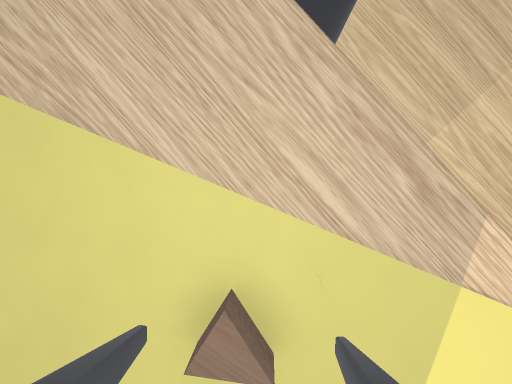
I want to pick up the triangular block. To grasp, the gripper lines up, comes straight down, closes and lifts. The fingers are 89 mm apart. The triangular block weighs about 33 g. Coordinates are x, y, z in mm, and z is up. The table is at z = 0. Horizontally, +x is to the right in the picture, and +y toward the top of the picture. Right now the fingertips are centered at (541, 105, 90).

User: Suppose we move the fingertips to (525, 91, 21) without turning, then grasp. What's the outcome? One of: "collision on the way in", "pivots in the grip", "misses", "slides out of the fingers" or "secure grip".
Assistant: slides out of the fingers

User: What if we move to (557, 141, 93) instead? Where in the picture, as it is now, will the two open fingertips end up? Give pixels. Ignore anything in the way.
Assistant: (177, 261) and (372, 270)

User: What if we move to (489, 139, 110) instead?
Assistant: (4, 275) and (218, 286)

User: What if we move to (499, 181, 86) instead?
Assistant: (63, 175) and (245, 182)
